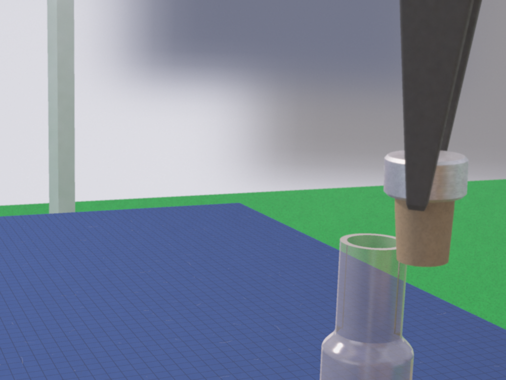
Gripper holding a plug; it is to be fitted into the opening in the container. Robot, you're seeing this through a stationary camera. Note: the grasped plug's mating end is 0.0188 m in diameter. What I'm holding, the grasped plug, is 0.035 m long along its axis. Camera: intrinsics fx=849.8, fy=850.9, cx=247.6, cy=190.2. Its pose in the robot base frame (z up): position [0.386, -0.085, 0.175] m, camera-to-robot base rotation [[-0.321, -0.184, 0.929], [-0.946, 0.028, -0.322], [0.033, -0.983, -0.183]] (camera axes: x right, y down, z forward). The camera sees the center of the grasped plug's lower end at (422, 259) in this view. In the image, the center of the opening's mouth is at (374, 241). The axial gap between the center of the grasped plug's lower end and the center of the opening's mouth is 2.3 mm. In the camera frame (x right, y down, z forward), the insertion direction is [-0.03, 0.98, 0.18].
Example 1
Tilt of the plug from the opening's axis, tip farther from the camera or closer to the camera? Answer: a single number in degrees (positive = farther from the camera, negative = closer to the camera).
+1

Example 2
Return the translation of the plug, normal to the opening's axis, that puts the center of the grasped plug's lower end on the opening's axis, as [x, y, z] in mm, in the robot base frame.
[34.2, 0.1, 0.0]

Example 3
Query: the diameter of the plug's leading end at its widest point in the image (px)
52 px

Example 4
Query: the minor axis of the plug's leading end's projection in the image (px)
14 px

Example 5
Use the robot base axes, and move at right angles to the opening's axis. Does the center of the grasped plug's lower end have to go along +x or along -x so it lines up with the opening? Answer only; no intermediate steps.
+x

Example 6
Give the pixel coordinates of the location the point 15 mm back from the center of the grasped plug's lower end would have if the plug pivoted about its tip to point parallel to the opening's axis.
(425, 214)

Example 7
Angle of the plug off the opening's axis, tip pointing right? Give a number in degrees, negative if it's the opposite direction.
+2

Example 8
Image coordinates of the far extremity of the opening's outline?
(375, 235)

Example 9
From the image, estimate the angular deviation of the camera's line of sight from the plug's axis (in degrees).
74°

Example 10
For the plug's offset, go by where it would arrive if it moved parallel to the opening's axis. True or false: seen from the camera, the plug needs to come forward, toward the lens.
False

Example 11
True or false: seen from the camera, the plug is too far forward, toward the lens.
True

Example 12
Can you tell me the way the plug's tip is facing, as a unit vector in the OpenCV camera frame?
[0.01, 0.98, 0.20]
